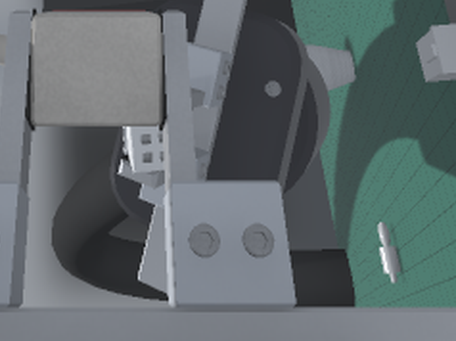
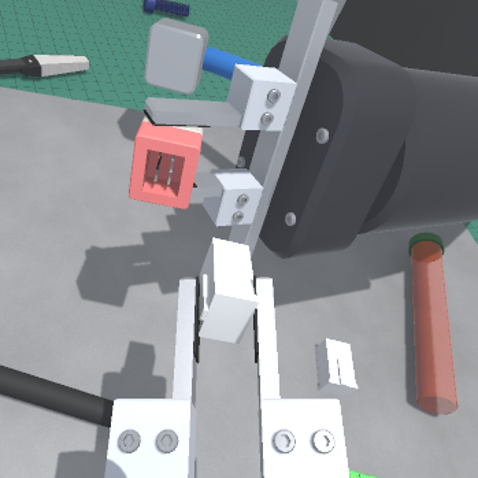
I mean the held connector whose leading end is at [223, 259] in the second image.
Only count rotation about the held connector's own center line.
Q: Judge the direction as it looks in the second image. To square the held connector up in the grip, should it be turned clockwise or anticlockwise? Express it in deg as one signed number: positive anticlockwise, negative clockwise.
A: 19
